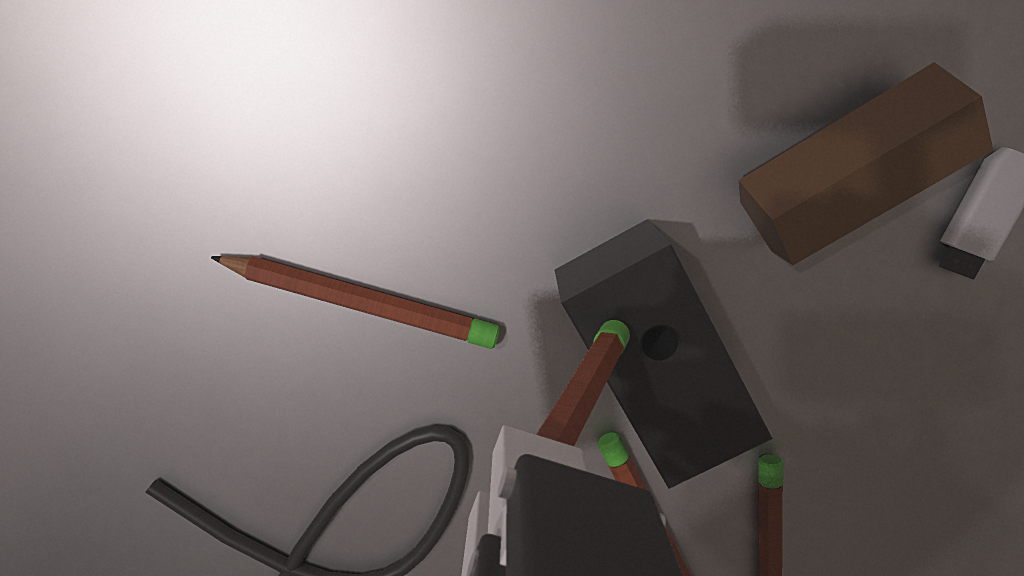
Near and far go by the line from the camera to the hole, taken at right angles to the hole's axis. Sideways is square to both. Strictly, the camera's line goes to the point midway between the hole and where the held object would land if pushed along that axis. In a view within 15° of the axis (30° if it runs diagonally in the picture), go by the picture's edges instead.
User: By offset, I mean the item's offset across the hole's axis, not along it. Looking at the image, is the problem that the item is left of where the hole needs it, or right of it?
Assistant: It's left of it.

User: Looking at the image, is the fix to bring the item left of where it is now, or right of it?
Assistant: The fix is to bring it right.

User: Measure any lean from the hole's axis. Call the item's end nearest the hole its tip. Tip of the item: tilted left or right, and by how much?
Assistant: Right by 17°

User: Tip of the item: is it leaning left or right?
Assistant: Right.

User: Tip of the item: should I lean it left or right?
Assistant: Left.

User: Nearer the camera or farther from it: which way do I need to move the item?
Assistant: Farther from it.

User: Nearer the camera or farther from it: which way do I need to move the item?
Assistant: Farther from it.
